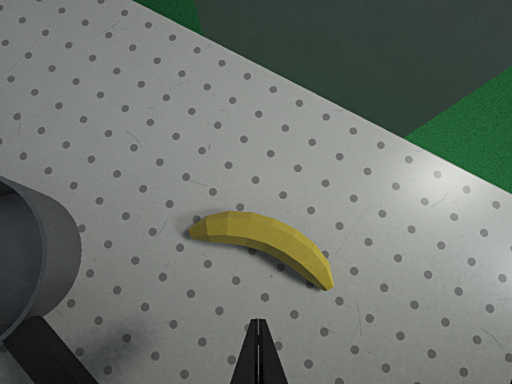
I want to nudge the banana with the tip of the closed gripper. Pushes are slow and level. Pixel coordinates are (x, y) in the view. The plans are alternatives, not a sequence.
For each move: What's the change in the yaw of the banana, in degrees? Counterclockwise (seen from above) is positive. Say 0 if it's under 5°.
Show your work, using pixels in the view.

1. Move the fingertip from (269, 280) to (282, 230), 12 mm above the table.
Center of mass: (266, 240)
Looking along the push, its line passes 12 mm right of the center of mass.
Pushing on the right turns it counterclockwise.
Answer: 29

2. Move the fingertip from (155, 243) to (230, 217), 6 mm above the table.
Center of mass: (266, 240)
Looking along the push, its line passes 31 mm left of the center of mass.
Pushing on the left turns it clockwise.
Answer: -16

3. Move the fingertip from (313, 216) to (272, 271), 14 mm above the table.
Center of mass: (266, 240)
Looking along the push, its line passes 20 mm left of the center of mass.
Pushing on the left turns it clockwise.
Answer: -39

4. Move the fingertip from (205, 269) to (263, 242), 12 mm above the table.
Center of mass: (266, 240)
Looking along the push, its line passes 1 mm right of the center of mass.
The fingertip meets that side 50° from head-on, so it slides along it, and the force ends up left of the center of mass.
That turns it clockwise.
Answer: -10
